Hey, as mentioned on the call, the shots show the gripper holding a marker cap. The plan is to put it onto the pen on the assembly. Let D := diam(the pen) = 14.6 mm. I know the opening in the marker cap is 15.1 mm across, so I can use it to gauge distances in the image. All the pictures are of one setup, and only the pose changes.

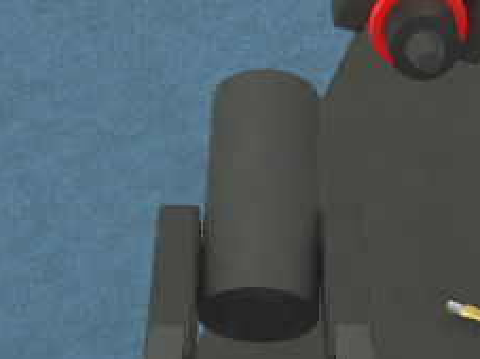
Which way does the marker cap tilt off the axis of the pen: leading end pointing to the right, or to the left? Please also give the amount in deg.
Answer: 7 degrees right
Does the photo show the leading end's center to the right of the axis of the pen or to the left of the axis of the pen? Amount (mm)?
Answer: 29 mm left
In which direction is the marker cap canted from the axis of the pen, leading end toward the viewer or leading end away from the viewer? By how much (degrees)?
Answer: 26 degrees toward
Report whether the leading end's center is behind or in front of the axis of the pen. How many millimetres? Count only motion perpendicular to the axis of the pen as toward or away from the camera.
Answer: 8 mm in front

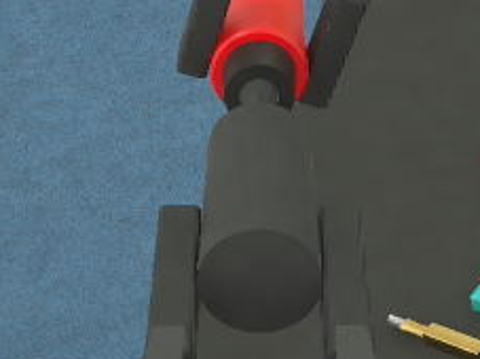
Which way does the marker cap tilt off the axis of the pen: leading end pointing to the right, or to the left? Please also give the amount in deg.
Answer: 0 degrees
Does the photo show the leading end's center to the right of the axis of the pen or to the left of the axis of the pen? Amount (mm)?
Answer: 0 mm
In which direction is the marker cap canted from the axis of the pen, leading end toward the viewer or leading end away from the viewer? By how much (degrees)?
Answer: 0 degrees
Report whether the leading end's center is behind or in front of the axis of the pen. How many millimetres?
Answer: 0 mm

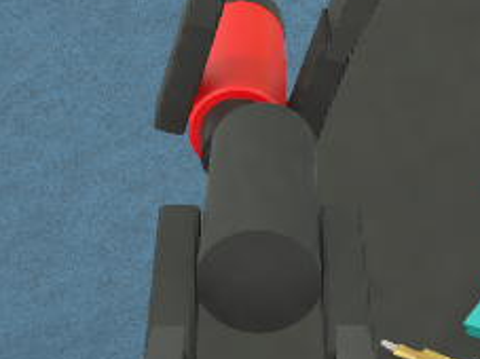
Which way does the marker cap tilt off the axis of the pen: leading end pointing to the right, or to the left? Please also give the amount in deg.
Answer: 1 degree right
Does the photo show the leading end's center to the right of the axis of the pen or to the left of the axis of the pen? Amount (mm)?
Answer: 5 mm right
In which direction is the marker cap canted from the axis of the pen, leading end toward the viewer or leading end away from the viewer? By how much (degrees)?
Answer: 0 degrees
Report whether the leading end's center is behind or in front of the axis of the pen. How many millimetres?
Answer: 7 mm in front

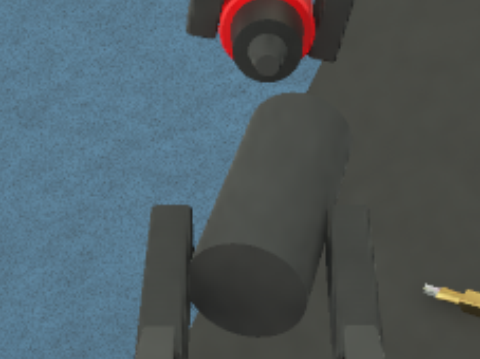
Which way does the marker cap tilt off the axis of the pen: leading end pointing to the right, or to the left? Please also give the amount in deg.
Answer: 14 degrees right
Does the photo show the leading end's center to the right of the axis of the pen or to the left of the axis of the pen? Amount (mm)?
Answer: 5 mm right
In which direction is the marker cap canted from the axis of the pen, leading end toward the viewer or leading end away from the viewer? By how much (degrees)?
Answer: 6 degrees toward
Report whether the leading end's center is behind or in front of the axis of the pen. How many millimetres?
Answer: 3 mm behind
